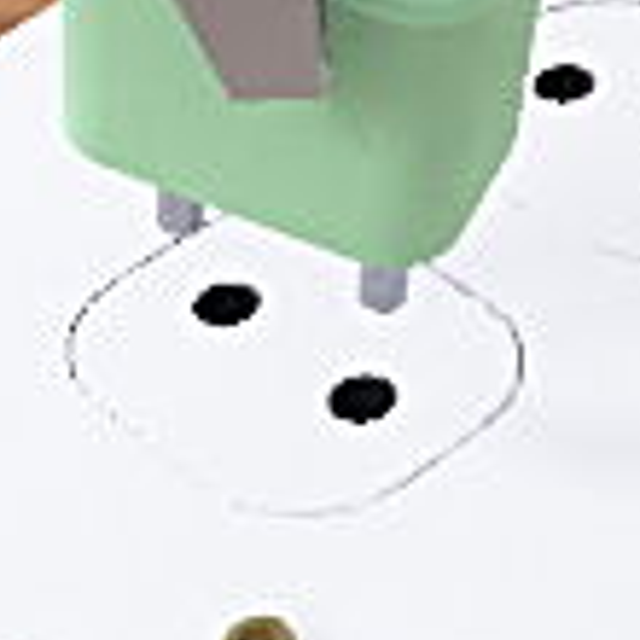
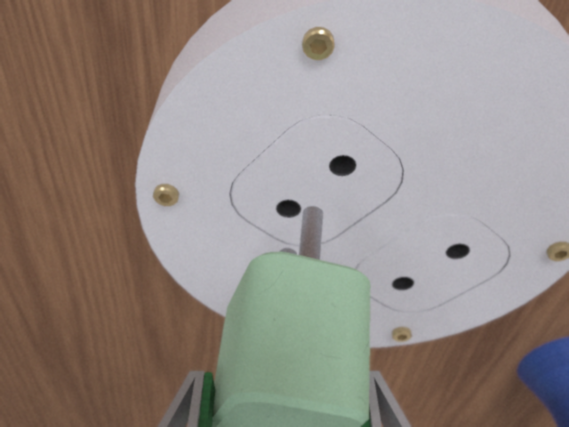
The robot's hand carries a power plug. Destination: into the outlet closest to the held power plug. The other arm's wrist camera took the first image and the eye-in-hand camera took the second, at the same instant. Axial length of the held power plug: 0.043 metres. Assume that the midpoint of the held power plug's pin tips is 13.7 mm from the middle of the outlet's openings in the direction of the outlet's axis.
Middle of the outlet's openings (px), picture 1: x=293, y=350
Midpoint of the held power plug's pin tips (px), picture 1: x=280, y=261
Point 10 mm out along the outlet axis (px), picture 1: x=278, y=267
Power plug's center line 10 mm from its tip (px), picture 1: x=287, y=178
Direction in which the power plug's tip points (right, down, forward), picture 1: [-0.13, 0.67, 0.73]
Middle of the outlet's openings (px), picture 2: x=314, y=188
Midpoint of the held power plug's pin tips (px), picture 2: x=299, y=232
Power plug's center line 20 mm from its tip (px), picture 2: x=291, y=313
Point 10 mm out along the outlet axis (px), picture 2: x=315, y=217
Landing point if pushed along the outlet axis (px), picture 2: x=300, y=191
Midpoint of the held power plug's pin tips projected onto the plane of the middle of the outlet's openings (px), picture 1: x=300, y=376
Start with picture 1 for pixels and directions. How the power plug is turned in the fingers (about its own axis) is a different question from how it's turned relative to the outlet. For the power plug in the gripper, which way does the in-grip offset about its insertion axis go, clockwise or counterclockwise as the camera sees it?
clockwise
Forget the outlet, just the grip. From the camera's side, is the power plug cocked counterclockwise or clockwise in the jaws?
clockwise
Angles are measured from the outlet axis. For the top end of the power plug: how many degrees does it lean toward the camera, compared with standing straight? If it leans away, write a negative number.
+7°
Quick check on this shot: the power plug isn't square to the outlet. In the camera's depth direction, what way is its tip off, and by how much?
Away from the camera, 7°
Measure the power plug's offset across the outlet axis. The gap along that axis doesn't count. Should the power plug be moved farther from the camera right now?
Yes
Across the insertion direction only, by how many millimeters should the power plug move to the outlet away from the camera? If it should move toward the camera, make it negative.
+3.6 mm
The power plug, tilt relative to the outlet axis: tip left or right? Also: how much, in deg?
10 degrees left
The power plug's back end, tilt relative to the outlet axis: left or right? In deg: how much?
10 degrees right
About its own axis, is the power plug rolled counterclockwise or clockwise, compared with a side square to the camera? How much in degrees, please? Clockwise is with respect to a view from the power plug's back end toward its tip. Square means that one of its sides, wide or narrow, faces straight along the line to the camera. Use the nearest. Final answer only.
21 degrees clockwise
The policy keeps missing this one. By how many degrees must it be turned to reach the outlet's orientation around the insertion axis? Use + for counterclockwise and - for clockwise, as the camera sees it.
-25°
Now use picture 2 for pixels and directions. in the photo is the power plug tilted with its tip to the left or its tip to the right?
right
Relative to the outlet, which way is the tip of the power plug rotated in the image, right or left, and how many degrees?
Right, 4 degrees
